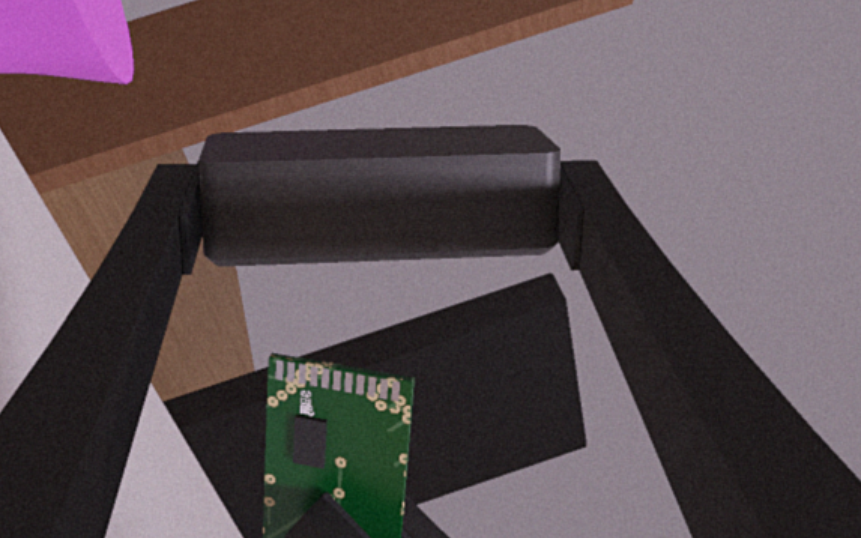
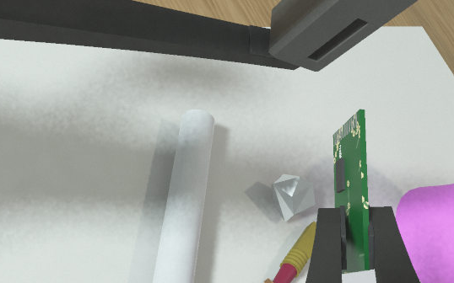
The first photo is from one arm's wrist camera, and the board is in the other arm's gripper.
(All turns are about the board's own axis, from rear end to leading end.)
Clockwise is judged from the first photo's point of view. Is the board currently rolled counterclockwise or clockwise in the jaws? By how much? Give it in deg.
17° counterclockwise
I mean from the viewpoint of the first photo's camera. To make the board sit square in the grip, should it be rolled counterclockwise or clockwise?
Clockwise
